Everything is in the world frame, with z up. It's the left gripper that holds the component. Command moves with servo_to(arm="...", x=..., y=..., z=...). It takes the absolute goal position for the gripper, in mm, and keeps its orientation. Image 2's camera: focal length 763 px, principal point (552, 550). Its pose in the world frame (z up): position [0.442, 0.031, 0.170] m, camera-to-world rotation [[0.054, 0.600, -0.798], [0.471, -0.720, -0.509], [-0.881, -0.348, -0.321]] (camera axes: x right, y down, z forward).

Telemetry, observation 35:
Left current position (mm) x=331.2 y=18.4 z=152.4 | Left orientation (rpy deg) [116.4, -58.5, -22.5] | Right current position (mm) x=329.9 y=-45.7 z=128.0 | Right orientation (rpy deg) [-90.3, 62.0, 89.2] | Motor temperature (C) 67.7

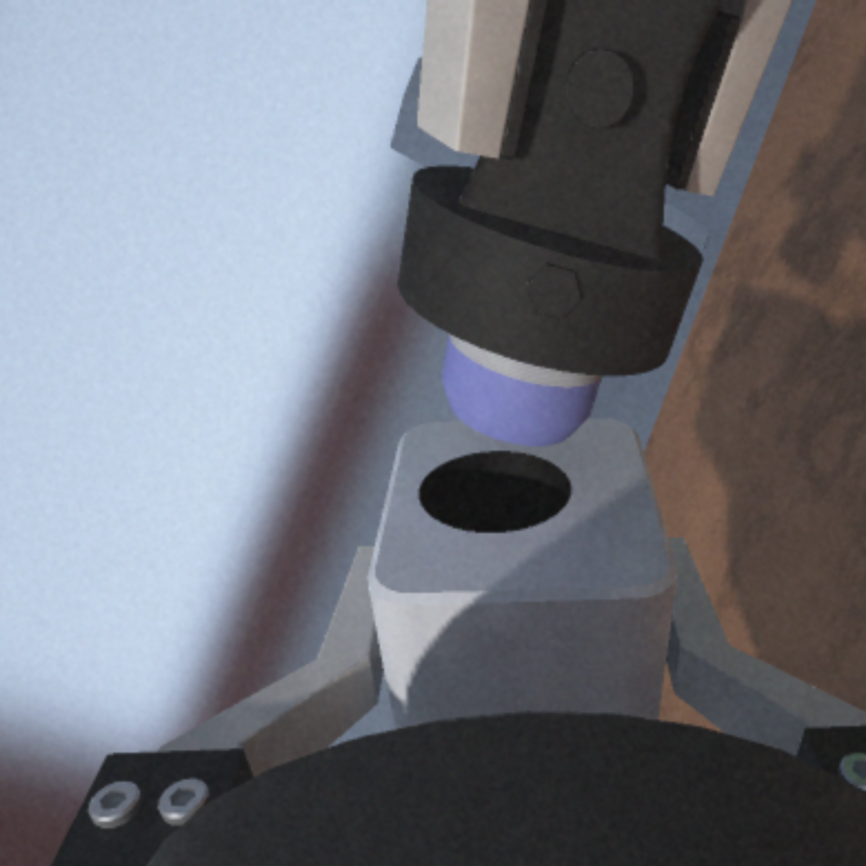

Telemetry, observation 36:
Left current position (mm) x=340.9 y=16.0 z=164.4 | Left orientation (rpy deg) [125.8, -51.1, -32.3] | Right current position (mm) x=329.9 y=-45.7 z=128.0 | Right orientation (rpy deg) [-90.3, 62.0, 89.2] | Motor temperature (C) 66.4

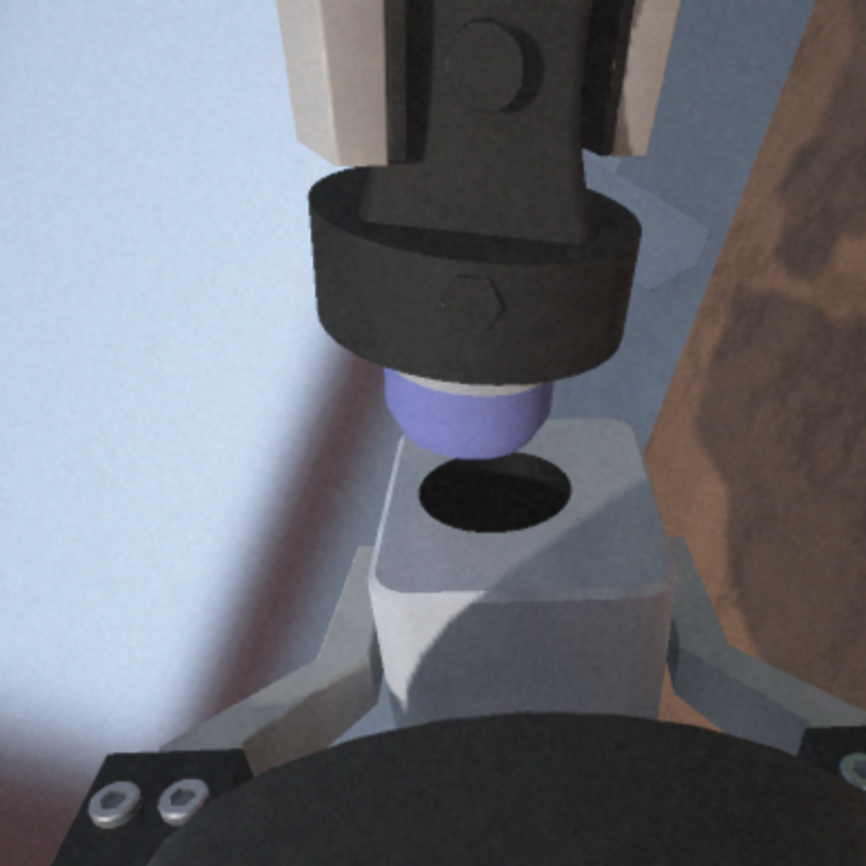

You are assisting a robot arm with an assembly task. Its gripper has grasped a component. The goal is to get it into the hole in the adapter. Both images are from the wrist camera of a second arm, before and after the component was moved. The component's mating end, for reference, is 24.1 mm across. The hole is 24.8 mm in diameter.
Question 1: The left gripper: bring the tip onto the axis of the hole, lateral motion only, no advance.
servo_to(arm="left", x=339.3, y=17.7, z=161.3)

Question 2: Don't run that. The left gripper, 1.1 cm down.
servo_to(arm="left", x=340.9, y=16.0, z=153.4)

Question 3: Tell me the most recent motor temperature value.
66.4 C
